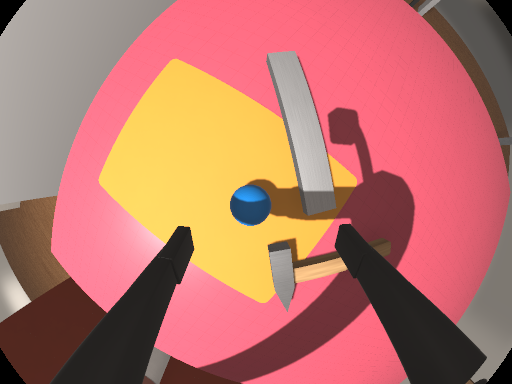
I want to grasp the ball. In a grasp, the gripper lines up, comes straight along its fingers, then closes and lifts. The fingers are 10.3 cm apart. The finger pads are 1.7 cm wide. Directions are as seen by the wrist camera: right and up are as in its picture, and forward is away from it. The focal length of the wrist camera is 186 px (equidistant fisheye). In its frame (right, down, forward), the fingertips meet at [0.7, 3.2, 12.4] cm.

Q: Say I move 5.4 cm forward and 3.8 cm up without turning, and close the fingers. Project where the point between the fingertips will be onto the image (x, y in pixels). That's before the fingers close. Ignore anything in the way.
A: [263, 186]

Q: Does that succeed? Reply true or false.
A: false
